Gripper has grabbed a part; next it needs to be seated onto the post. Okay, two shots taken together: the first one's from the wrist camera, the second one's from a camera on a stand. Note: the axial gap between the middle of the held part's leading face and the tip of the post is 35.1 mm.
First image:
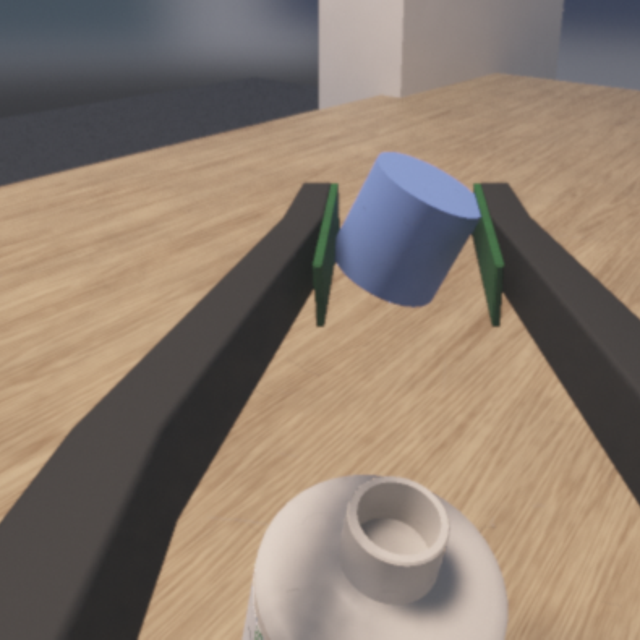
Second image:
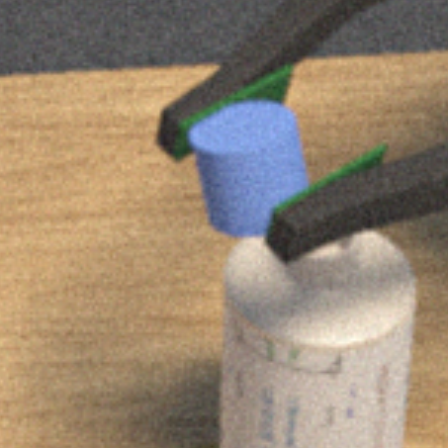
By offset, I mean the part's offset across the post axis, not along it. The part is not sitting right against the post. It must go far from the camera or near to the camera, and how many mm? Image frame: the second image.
Far from the camera, by 33.3 mm.

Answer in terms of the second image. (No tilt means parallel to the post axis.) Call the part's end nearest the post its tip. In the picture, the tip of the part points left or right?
right

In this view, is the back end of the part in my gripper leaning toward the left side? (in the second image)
Yes

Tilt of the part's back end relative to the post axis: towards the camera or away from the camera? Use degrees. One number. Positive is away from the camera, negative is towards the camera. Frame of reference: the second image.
10

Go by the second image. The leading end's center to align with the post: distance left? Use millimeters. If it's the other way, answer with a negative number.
-16.4
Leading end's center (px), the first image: (382, 270)
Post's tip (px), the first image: (399, 516)
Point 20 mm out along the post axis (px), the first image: (419, 439)
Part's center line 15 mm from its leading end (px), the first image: (412, 218)
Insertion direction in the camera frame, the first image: [-0.20, 0.92, 0.34]
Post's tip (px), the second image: (321, 234)
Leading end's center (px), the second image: (259, 211)
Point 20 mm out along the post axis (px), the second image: (324, 178)
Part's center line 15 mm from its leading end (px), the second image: (249, 159)
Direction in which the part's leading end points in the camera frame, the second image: [0.23, 0.91, 0.35]
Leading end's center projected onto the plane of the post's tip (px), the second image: (256, 312)
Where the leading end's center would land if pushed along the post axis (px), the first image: (356, 392)
